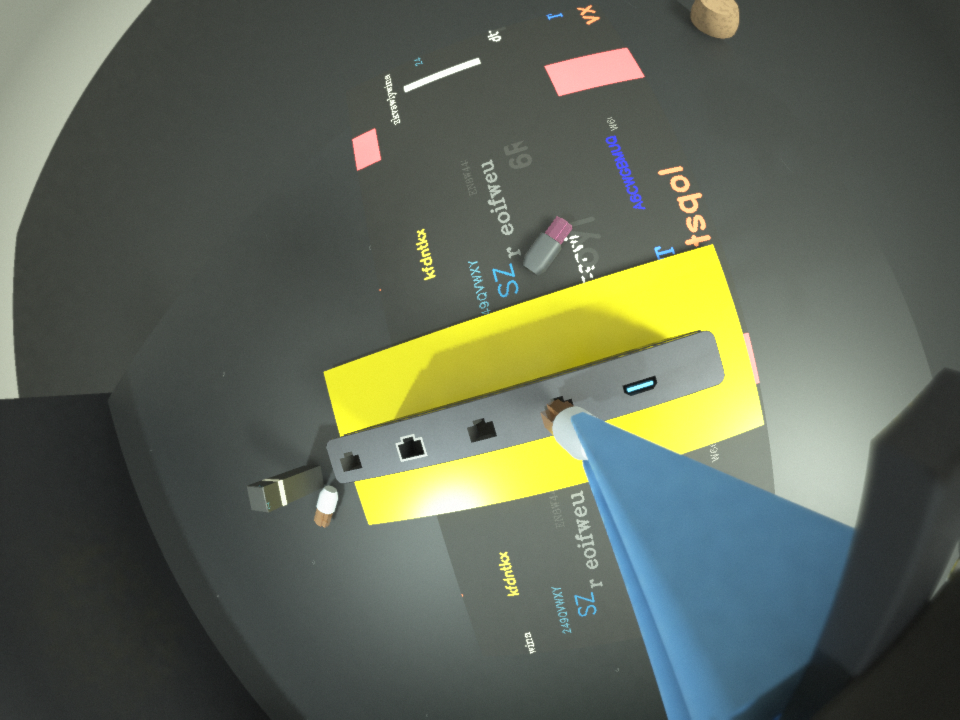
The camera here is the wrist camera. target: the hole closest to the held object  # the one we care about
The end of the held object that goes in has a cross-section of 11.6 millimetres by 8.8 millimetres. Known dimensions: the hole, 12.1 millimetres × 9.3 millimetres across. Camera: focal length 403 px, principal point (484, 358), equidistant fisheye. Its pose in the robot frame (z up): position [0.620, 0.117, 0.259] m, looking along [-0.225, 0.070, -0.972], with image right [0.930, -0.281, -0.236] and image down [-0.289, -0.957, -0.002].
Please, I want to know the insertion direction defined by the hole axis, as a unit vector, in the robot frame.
[0.00, 0.00, -1.00]
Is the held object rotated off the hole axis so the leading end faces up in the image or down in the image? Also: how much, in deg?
Up, 10 deg
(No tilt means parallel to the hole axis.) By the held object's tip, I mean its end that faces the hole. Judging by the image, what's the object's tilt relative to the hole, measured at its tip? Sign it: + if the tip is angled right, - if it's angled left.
-25°
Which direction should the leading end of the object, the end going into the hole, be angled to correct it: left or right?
right
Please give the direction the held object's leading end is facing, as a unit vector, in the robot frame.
[-0.36, 0.29, -0.89]
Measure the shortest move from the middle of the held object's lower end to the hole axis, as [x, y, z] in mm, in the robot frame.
[1.1, -0.4, 0.0]
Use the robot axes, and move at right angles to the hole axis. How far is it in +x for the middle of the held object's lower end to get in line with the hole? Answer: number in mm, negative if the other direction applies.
1.1
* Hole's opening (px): (560, 410)
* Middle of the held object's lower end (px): (555, 414)
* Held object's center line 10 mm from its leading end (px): (565, 421)
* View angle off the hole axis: 8 deg
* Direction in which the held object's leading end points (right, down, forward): [-0.21, -0.17, 0.96]
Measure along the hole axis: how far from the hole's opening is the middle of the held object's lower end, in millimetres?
Unclear when looking along the axis: roughly 7 to 25 mm. A side view would settle it.
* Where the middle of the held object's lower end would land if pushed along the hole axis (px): (557, 410)
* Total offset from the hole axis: 1.2 mm
